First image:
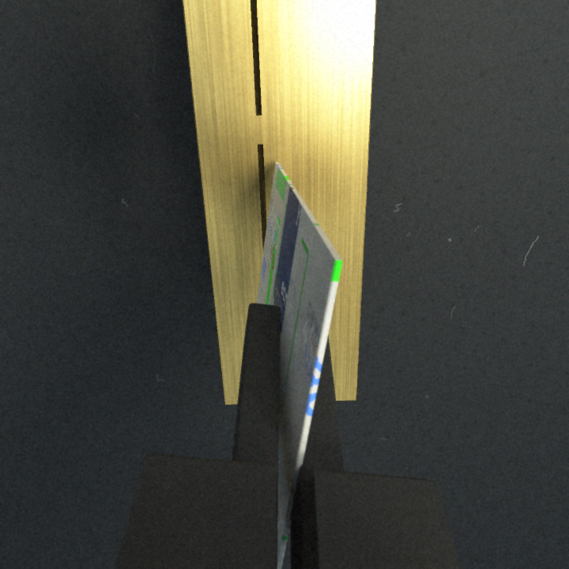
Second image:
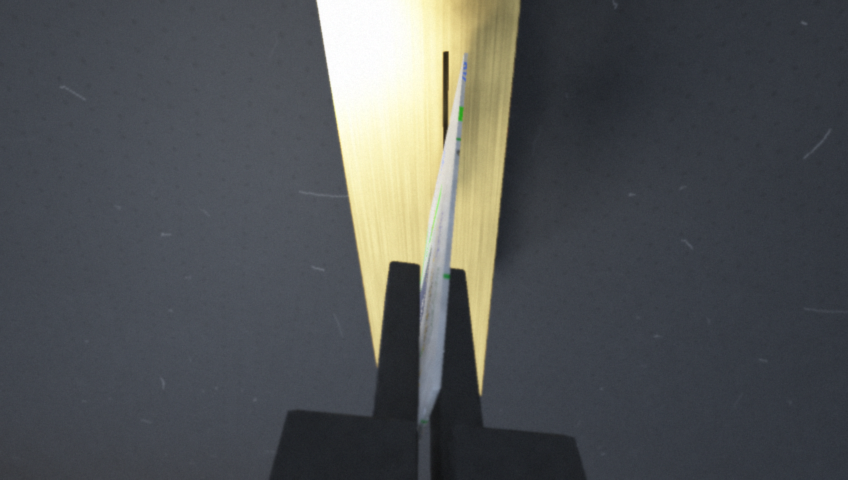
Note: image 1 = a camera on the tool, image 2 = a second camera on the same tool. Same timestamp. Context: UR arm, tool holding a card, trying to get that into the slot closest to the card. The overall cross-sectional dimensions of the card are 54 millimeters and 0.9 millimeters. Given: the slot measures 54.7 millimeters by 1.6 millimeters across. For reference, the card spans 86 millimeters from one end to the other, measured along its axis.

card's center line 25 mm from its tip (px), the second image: (439, 204)
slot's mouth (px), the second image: (445, 145)
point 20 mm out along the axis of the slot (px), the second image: (446, 184)
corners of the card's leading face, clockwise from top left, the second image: (463, 57), (466, 58), (433, 210), (430, 210)
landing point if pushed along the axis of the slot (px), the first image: (264, 245)
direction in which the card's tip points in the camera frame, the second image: [0.10, -0.72, 0.68]
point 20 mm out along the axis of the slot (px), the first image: (263, 260)
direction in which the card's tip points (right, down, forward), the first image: [-0.10, -0.37, 0.92]
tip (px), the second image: (446, 144)
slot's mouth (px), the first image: (264, 234)
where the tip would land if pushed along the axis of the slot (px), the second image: (445, 134)

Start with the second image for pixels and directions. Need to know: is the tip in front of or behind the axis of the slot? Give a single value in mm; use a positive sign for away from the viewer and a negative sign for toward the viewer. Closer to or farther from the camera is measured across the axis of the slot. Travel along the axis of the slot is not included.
-3.5

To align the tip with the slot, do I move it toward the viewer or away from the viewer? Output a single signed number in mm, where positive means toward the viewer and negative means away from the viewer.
-3.5
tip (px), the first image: (264, 252)

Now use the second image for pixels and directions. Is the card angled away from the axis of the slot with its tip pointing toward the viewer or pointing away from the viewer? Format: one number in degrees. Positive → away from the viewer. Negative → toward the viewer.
-4

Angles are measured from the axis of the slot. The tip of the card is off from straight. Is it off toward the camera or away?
toward
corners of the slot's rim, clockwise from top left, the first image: (257, 147), (263, 146), (270, 309), (265, 309)
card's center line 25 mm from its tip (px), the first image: (270, 282)
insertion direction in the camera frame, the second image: [0.02, -0.67, 0.74]

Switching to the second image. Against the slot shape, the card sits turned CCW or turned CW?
CW

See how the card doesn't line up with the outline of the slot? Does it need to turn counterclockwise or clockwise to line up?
counterclockwise
